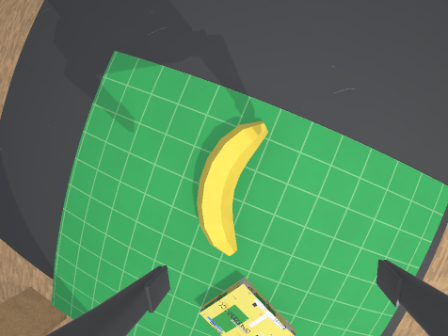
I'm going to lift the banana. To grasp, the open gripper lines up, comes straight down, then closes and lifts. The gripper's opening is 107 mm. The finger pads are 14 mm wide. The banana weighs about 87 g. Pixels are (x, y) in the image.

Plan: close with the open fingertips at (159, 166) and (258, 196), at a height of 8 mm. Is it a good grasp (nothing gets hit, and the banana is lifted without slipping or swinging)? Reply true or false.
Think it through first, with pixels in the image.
Way in: clear.
The fingers overlap it by 23 mm from their tips.
Width at the pads: 35 mm
Once gripped, the pads press on it head-on.
Weight: about 87 g
Center of mass: (224, 186), 7 mm horizontally from the middle of where it's gripped
The pads can hold that.
Answer: true
